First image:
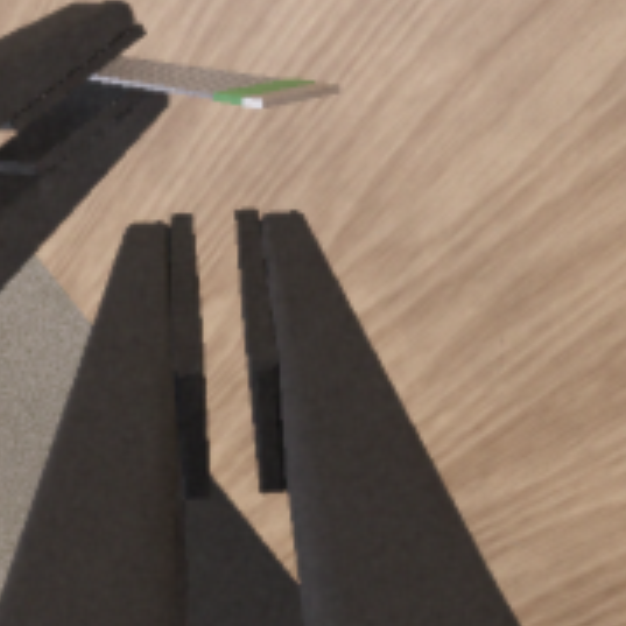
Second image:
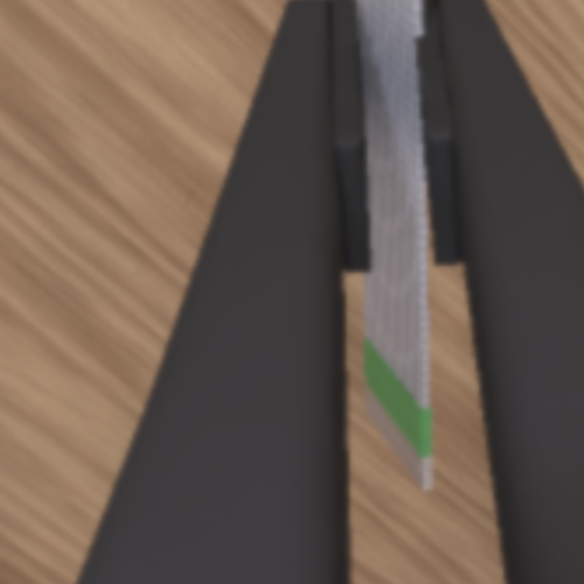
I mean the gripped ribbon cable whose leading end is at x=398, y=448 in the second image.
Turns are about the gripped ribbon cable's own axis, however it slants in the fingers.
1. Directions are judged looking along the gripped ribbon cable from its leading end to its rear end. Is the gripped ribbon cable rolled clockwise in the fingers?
Yes

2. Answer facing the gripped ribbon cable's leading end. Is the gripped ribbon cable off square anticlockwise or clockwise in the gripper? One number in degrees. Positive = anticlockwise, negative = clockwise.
-23

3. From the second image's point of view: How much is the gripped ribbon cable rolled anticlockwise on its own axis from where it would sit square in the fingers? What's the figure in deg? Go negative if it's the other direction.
23
